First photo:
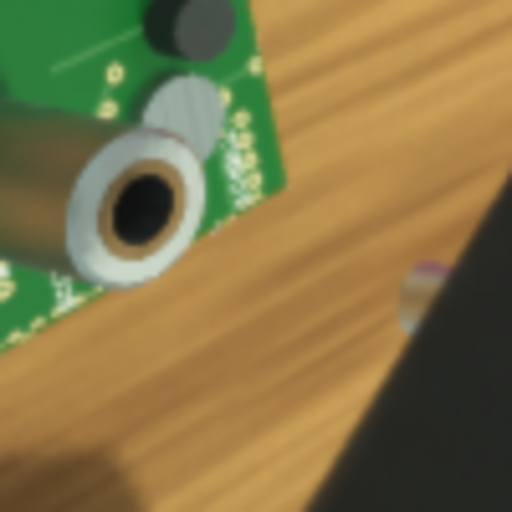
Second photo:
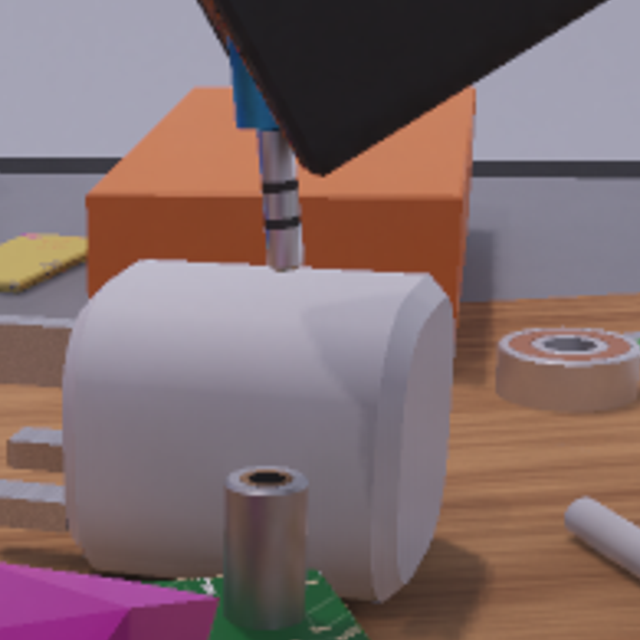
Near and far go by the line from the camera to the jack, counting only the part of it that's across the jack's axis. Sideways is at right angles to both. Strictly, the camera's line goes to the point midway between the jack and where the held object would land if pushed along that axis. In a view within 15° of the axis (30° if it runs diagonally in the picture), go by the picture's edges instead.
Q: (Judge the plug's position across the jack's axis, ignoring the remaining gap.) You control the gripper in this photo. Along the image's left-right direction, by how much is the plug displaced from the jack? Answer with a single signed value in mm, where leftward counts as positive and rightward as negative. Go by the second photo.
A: -1.5 mm
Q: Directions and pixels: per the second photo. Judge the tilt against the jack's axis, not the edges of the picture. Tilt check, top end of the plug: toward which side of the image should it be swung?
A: Right
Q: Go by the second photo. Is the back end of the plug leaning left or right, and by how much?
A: Left, 6°
